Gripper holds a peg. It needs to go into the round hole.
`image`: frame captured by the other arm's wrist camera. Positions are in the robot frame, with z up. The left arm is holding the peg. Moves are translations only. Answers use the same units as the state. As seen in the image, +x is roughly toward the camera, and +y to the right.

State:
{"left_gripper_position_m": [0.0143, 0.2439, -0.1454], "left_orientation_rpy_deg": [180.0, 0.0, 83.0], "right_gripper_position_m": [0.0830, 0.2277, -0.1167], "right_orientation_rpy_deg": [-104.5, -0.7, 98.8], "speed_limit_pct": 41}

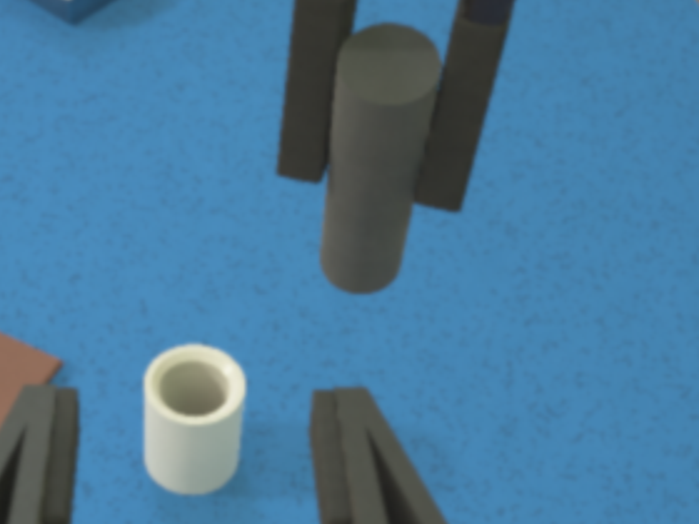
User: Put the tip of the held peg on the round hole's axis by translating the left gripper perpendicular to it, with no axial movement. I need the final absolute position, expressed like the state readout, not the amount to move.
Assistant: [0.0102, 0.2183, -0.1454]
